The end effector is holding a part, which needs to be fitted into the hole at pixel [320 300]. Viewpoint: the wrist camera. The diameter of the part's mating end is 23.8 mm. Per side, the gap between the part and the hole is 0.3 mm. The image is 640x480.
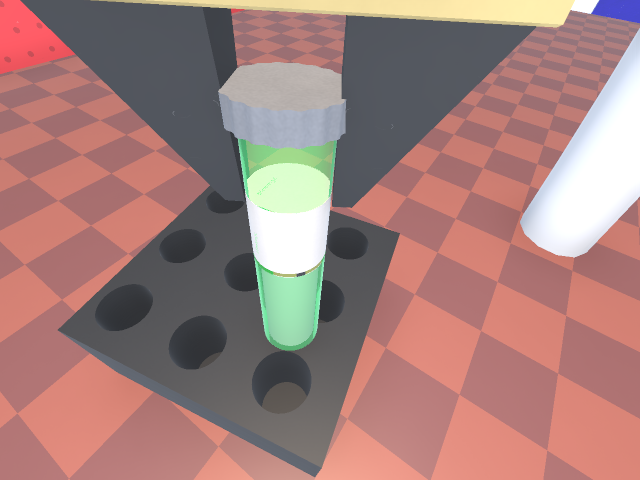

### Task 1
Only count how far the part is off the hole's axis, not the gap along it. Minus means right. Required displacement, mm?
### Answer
-13.2 mm
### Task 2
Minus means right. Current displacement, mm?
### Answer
13.2 mm
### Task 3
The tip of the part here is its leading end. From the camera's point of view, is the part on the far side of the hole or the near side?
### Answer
The near side
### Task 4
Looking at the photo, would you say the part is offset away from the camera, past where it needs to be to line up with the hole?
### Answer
No
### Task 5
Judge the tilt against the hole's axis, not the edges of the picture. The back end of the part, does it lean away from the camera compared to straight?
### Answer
Yes
